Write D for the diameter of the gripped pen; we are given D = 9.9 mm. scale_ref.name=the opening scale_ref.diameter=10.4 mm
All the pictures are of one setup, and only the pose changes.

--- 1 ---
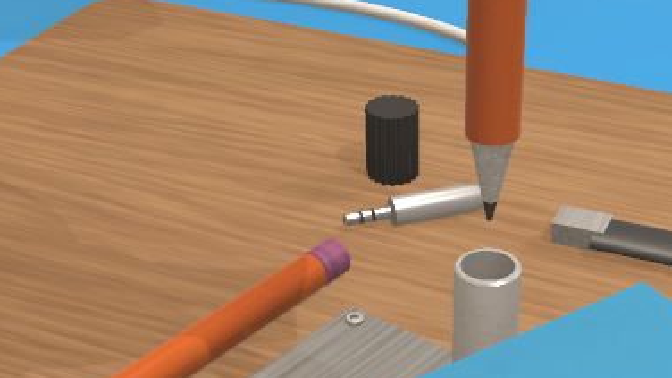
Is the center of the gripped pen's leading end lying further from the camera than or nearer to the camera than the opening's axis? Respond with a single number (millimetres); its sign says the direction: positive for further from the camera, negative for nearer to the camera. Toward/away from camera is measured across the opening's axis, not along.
0
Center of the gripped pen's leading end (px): (489, 219)
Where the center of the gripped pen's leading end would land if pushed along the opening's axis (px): (487, 265)
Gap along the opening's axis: 10 mm

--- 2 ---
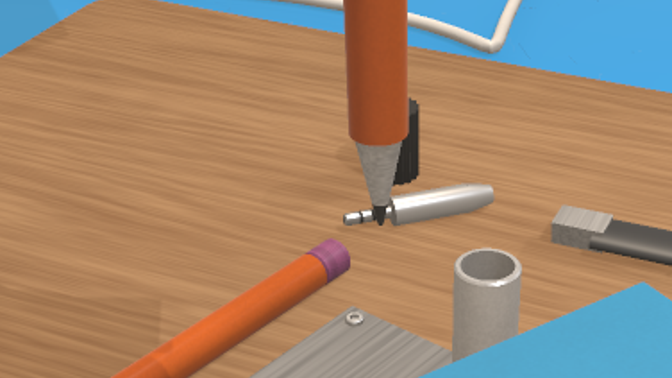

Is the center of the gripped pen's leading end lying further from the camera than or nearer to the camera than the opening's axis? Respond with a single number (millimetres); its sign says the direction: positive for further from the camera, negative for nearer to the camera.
-11
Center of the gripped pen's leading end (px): (380, 224)
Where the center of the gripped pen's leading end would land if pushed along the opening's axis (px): (382, 298)
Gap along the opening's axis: 16 mm

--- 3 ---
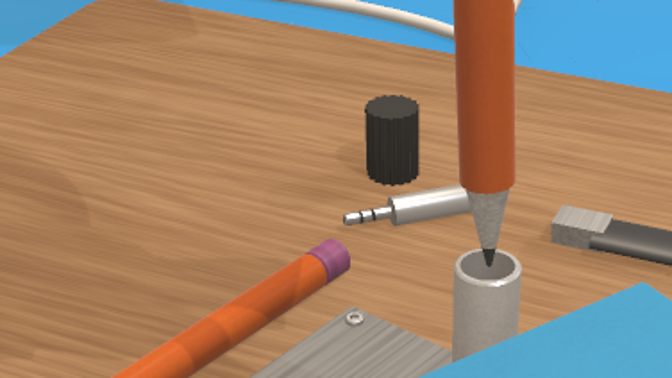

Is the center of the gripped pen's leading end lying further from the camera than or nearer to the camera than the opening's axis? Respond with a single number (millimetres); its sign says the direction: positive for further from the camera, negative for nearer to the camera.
-4
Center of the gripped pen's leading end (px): (489, 265)
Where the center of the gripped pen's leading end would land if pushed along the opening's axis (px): (488, 277)
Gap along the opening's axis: 3 mm

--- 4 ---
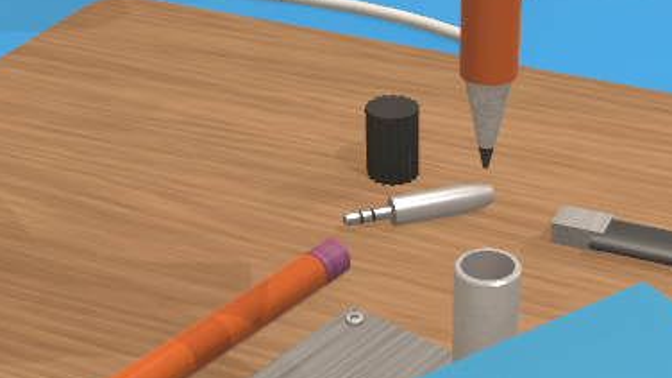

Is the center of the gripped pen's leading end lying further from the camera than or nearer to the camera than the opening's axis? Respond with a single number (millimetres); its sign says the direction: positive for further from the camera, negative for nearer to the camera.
-4
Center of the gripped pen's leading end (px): (485, 167)
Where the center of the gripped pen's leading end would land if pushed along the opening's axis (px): (481, 276)
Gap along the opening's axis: 23 mm

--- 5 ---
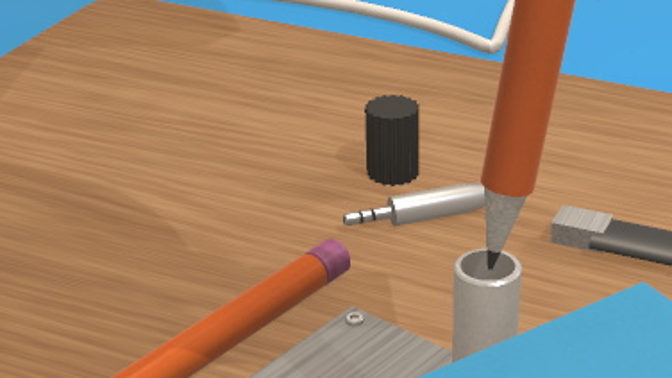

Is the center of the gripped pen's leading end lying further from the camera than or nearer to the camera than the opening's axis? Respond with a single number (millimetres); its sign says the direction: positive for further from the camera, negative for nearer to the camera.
-1
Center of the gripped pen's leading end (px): (490, 268)
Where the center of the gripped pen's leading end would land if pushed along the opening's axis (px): (490, 269)
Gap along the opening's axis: 0 mm
